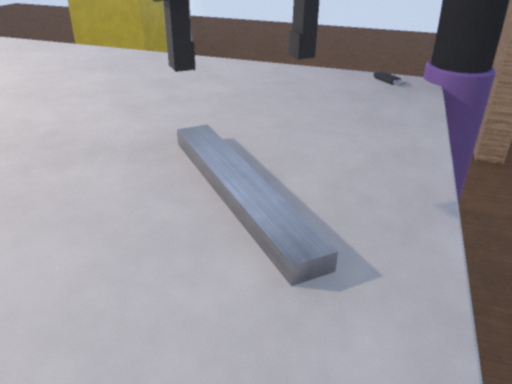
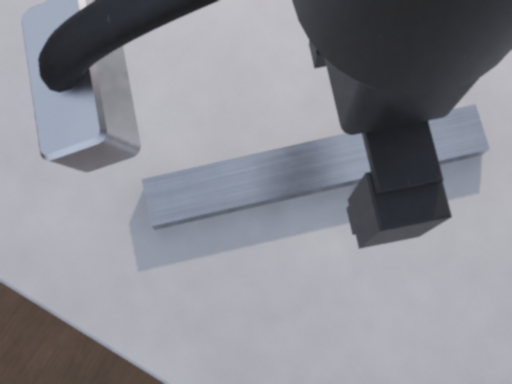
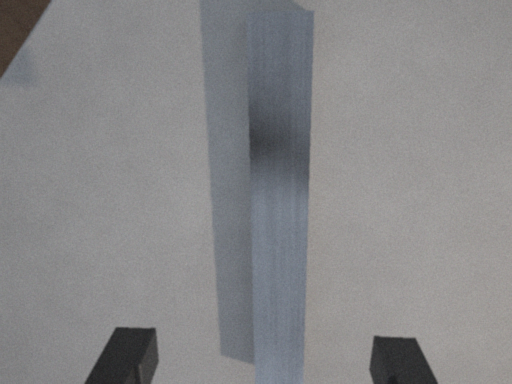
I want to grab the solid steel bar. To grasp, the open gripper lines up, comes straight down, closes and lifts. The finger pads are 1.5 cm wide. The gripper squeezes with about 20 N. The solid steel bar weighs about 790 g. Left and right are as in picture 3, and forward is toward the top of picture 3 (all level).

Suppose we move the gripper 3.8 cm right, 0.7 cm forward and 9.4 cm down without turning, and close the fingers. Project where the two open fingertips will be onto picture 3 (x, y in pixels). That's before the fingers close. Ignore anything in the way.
(269, 218) and (401, 222)

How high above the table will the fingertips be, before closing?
0.6 cm

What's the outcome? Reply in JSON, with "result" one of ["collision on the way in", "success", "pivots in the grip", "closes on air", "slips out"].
{"result": "collision on the way in"}

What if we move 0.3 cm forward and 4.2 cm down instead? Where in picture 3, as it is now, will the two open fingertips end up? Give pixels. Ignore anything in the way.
(182, 273) and (348, 279)

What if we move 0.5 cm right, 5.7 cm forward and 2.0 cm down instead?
(172, 170) and (387, 175)

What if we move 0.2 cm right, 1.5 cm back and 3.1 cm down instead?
(185, 321) and (355, 327)

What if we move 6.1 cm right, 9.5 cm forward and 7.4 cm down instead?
(321, 54) and (491, 57)

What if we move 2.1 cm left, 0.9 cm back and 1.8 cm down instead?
(120, 330) and (304, 336)

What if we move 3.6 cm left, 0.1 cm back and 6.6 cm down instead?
(123, 253) and (268, 258)
